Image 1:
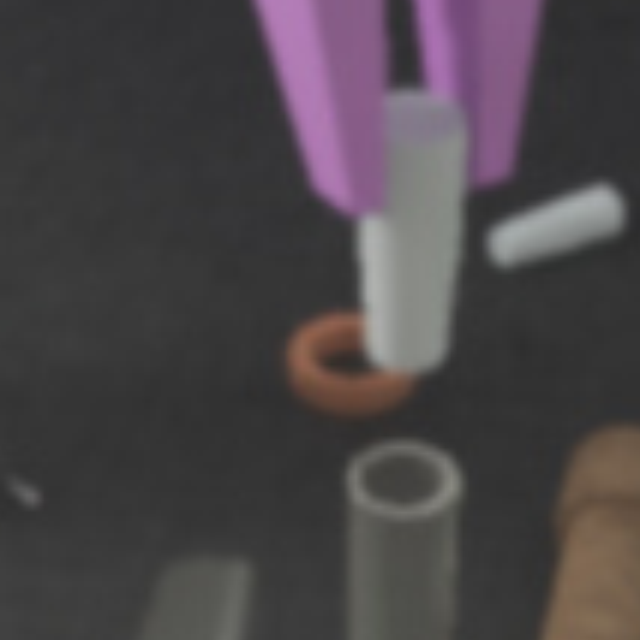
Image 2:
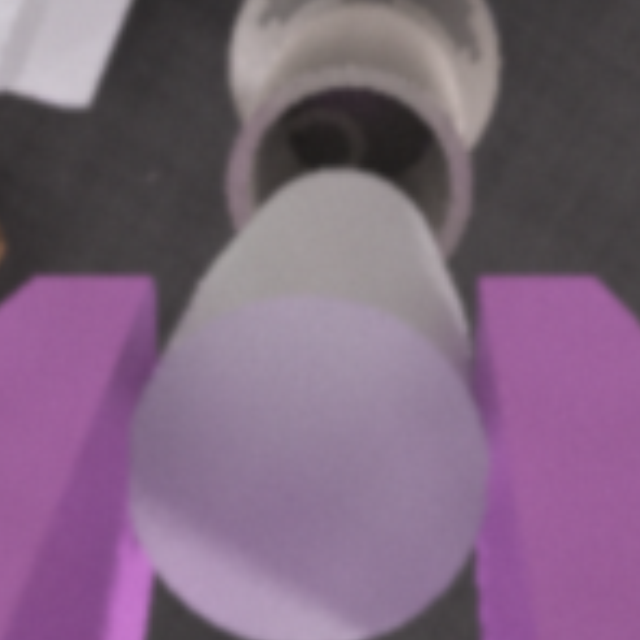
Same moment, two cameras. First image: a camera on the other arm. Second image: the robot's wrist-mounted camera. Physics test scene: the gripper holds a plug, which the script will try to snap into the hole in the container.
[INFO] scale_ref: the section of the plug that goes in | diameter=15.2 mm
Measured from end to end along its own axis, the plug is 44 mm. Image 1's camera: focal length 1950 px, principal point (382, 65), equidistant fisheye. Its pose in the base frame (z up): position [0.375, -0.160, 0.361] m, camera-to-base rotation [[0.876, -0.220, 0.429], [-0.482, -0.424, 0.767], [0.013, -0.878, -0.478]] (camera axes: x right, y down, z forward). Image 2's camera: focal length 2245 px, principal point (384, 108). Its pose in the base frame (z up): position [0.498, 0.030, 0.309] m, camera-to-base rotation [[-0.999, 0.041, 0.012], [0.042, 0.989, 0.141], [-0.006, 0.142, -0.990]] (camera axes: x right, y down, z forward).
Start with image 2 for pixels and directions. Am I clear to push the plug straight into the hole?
Yes. It's lined up and straight, so guide it straight in.
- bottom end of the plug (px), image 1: (406, 349)
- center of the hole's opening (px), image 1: (403, 479)
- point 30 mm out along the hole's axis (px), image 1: (406, 341)
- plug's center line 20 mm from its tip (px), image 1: (409, 249)
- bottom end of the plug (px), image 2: (339, 263)
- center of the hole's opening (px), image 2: (349, 186)
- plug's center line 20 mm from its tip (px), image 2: (327, 340)
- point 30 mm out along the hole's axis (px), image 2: (338, 271)
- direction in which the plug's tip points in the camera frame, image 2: [0.01, -0.14, 0.99]
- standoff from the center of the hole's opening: 28.3 mm
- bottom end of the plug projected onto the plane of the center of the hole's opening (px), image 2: (349, 185)
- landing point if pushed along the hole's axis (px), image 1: (403, 479)
